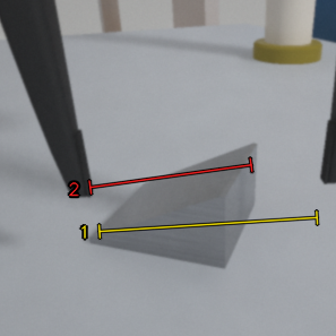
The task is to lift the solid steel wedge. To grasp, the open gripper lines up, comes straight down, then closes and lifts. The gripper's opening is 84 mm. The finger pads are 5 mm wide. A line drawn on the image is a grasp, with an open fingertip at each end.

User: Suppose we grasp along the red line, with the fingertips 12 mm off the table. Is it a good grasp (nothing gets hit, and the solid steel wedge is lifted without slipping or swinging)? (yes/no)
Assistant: no
